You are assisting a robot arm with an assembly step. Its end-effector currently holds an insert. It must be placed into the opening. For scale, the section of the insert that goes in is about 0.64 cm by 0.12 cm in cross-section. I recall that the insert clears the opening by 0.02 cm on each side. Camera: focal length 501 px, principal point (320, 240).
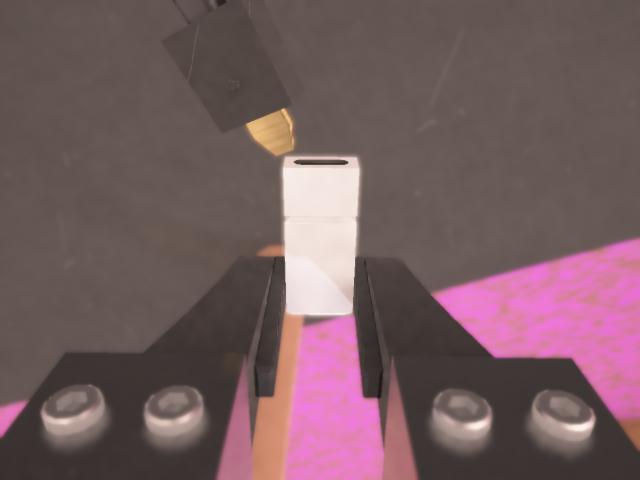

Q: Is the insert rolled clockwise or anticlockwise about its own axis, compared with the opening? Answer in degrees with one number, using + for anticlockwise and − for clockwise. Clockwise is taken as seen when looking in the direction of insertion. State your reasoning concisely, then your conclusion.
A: Across its tip, its midline runs from (275, 155) to (294, 148)
Matched to the opening, that would run from (274, 157) to (295, 147)
So it's rolled about 22° clockwise
Answer: -22
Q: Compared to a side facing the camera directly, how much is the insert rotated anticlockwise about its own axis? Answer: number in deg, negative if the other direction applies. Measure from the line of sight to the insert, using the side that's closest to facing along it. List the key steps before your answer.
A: Across its tip, its midline runs from (275, 155) to (294, 148)
Square to the camera, that would run from (274, 157) to (294, 146)
So it's rolled about 34° clockwise
Answer: -34
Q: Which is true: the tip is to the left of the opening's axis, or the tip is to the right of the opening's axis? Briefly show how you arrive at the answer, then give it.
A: Tip at (284, 152), opening at (321, 162)
Gap along the axis ≈ 1.3 mm
Pushed straight in, it lands at (285, 161)
Its miss has a component of 36.1 px to the left
Scale that way ≈ 7.49 px/mm
Offset = 36.1 / 7.49 = 4.8 mm
Answer: Left
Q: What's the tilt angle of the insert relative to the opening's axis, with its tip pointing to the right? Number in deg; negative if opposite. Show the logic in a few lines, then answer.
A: Tip at (284, 152)
10 mm back along its center line: (246, 82)
If it were straight, that would be at (283, 73)
The difference has a component of 37.1 px to the left
At about 8.12 px/mm, that's 37.1 / 8.12 = 4.6 mm
Its rear end leans asin(4.6 / 10) = 27° that way, so its tip points to the right
Answer: 27
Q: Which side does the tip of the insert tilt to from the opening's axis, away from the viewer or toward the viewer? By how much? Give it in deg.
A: Away, 1°
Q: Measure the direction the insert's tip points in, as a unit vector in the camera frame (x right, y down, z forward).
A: [0.45, 0.78, 0.44]
